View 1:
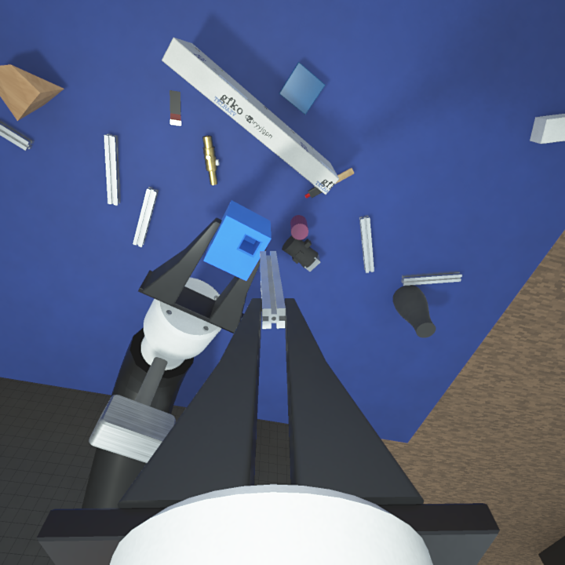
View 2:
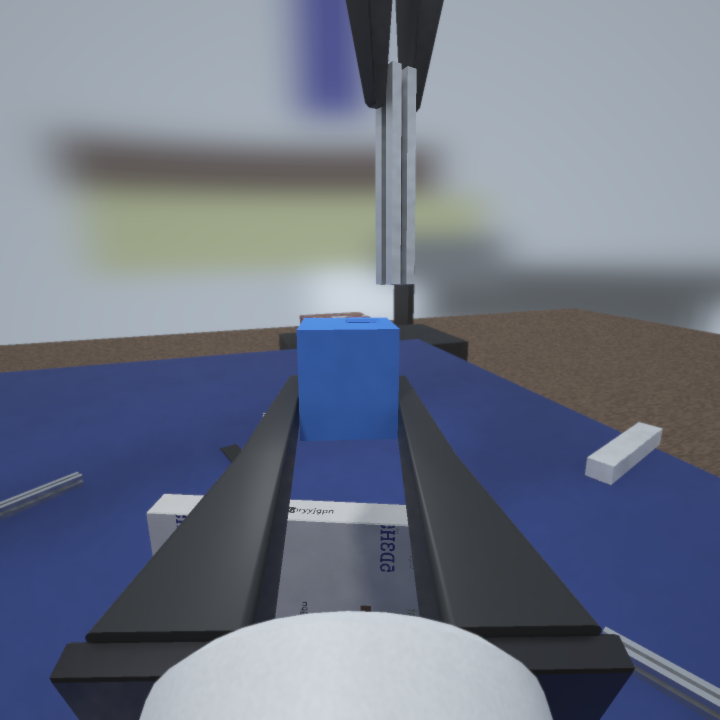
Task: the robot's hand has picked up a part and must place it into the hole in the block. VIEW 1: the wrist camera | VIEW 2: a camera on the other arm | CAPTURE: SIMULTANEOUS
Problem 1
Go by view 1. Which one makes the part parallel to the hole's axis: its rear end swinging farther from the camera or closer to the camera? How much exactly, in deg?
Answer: Farther, 3°
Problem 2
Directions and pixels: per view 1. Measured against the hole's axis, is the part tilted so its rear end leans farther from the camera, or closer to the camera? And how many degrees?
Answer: Closer, 3°
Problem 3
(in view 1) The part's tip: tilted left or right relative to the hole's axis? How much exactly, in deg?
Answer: Left, 1°
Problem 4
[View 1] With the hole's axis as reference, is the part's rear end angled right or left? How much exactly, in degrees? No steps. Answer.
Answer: Right, 1°
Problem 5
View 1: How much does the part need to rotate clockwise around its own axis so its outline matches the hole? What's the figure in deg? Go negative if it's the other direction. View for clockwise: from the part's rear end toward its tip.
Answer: 29
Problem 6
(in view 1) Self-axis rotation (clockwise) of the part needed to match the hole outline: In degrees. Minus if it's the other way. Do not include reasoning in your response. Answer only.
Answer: 29
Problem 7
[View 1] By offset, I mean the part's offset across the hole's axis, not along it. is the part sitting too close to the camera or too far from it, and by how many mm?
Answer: too far from the camera, 3 mm
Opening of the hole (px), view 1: (249, 245)
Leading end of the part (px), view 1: (268, 258)
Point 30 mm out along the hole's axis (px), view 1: (247, 265)
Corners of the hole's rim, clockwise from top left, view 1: (245, 235), (260, 242), (253, 256), (238, 248)
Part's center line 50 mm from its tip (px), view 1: (271, 295)
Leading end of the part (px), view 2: (395, 284)
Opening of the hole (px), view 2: (362, 320)
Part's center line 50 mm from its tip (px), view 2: (395, 138)
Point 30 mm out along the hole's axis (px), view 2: (362, 234)
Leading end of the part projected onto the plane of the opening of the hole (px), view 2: (394, 319)
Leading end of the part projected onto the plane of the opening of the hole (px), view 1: (267, 250)
